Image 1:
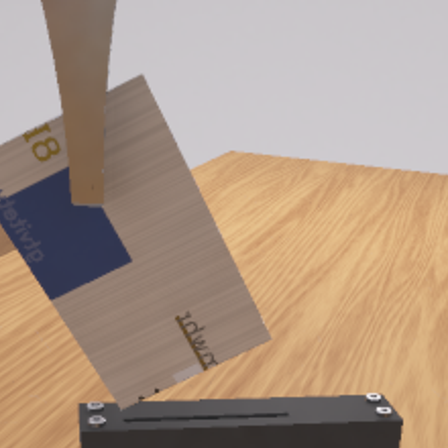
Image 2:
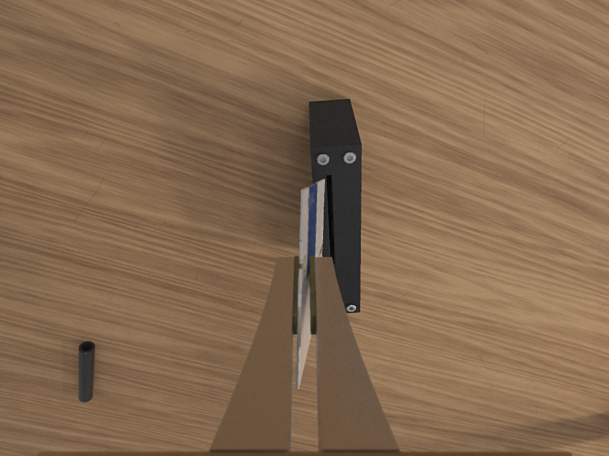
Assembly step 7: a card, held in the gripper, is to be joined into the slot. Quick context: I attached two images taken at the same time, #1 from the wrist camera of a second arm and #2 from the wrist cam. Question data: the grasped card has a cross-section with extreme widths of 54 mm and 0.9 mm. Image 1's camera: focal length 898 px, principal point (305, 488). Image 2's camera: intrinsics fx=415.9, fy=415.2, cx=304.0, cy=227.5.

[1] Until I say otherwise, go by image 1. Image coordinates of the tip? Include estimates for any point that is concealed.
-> (196, 374)
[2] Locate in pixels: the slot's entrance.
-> (208, 417)
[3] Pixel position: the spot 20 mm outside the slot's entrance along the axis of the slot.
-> (209, 361)
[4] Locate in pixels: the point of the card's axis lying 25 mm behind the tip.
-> (159, 310)
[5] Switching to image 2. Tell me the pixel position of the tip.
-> (321, 237)
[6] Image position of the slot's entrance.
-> (330, 223)
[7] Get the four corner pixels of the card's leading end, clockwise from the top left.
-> (322, 182), (324, 182), (321, 290), (319, 290)
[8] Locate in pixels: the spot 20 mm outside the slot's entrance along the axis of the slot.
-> (333, 248)
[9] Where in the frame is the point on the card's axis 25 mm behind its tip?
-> (317, 247)
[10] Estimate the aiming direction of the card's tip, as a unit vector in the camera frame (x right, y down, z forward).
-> [0.11, -0.15, 0.98]
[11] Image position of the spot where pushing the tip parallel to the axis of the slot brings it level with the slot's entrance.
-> (320, 216)
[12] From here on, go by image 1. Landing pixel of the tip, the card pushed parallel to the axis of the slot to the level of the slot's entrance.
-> (195, 424)
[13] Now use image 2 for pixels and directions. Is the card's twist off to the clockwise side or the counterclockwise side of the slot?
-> clockwise
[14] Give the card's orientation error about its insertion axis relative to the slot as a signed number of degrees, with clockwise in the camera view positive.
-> 4°
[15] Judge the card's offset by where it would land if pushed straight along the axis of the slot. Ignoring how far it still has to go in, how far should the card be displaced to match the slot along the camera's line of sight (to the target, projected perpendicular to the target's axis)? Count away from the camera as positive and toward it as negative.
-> +5.1 mm
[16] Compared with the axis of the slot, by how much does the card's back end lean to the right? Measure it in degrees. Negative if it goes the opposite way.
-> -4
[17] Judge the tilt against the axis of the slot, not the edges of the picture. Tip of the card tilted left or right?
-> Right
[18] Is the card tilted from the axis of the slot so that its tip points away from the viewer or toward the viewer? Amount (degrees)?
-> 28° away
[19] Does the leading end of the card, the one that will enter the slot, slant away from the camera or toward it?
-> away
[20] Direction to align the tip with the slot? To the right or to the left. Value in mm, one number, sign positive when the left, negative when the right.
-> -4.9
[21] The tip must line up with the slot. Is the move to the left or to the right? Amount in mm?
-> 4.9 mm right
